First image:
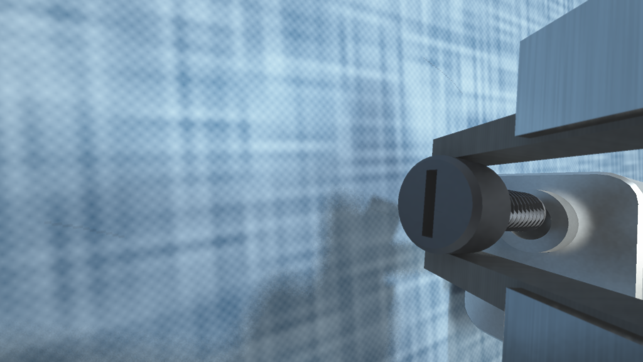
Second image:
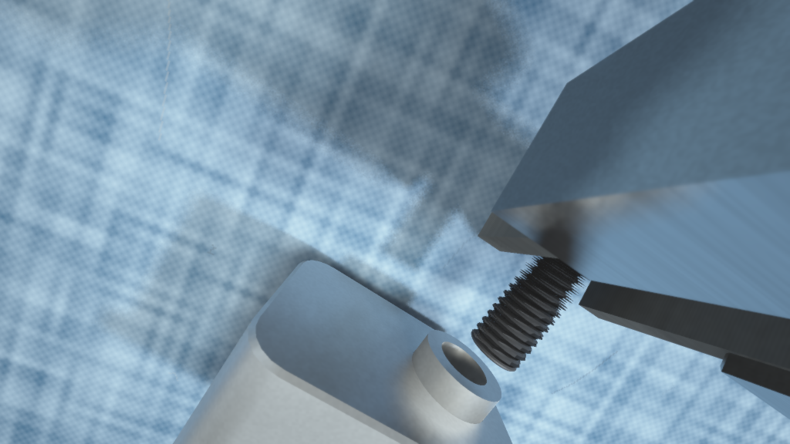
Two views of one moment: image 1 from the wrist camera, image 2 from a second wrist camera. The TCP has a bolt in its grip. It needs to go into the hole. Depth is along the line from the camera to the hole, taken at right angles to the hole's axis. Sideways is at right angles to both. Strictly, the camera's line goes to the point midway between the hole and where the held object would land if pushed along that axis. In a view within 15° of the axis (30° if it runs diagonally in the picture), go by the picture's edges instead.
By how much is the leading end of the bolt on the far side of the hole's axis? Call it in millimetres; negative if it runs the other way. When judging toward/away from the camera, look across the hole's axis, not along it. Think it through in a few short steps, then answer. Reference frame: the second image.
The second image: tip at [491, 351], hole at [463, 362]
The first image: tip at [522, 211], hole at [527, 219]
Let g be the gap along the axis, d the offset away from the second image's camera, and s the offset to the right in the second image
s ≈ 3.0 mm
In the second image it looks 5.9 mm out along the axis: 0.93 g + 0.36 d - 0.01 s = 5.9
In the first image it looks -2.3 mm across the axis (down is positive): -0.6 d - 0.8 s = -2.3
Solving: g = 6.4 mm, d = -0.2 mm
Answer: -0.2
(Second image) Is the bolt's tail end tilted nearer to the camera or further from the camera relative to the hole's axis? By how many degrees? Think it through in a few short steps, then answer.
If it were straight, the bolt would be seen about 74° from end-on
It's seen about 74° from end-on
Its tail end leans 74 - 74 = 0°
Answer: 0°
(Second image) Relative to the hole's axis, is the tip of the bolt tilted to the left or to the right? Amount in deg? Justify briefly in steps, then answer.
Tip at [491, 351]
20 mm back along its center line: [549, 280]
If it were straight, that would be at [549, 280]
The difference has a component of 0.0 px to the left
At about 5.34 px/mm, that's 0.0 / 5.34 = 0.0 mm
Its tail end leans asin(0.0 / 20) = 0° that way
Answer: 0°
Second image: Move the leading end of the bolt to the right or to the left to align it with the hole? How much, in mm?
3.0 mm left
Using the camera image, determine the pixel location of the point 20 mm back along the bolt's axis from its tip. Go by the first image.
[482, 208]
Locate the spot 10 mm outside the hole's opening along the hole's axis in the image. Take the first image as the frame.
[509, 218]
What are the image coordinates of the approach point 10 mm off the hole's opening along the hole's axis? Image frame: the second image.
[490, 329]
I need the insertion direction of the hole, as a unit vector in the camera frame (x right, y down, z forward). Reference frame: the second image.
[-0.56, 0.81, 0.15]
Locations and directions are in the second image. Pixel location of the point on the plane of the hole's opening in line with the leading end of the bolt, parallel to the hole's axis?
[474, 372]
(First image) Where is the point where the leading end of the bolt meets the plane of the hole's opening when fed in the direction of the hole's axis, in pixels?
[534, 212]
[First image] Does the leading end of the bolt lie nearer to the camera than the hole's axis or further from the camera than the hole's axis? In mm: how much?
1.8 mm nearer
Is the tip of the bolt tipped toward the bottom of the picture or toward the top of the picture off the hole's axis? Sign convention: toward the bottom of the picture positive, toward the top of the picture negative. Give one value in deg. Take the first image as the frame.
0
